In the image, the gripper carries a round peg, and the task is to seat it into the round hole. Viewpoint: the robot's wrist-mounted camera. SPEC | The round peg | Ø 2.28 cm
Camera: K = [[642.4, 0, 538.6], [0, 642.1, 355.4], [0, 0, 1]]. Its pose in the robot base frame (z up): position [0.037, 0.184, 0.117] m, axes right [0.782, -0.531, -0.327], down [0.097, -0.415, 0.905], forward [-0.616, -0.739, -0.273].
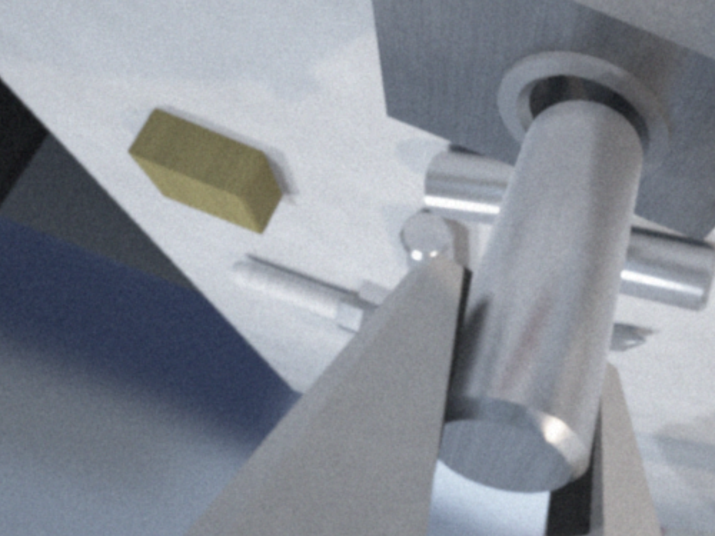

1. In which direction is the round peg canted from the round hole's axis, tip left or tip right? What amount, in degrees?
left, 3.1°
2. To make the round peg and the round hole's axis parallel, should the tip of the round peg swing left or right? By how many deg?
right, 3.1°
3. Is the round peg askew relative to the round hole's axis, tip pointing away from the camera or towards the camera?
away
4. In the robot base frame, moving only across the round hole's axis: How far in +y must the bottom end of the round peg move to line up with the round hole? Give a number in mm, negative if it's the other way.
1
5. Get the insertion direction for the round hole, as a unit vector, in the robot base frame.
[0.00, 0.00, -1.00]
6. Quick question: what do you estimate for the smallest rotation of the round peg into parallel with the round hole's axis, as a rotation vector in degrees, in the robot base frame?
[13, -16, 0]
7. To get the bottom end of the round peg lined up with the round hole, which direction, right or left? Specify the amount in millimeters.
left, 2 mm
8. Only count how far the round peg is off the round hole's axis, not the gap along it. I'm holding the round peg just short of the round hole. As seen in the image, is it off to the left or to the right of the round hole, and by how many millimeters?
To the right, 2 mm
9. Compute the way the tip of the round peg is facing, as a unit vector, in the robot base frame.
[-0.28, -0.22, -0.93]
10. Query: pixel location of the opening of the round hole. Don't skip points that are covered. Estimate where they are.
(581, 127)
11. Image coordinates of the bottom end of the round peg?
(584, 149)
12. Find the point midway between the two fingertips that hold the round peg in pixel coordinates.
(521, 320)
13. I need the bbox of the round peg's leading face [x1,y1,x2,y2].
[537, 104, 633, 189]
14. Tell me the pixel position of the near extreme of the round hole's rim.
(595, 89)
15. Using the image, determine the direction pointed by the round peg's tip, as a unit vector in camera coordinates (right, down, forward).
[0.20, -0.78, 0.59]
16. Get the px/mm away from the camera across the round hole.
3.2
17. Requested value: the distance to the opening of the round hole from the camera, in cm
13.3 cm
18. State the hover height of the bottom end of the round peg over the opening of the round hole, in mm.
4 mm
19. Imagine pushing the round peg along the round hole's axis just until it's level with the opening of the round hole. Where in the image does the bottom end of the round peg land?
(591, 131)
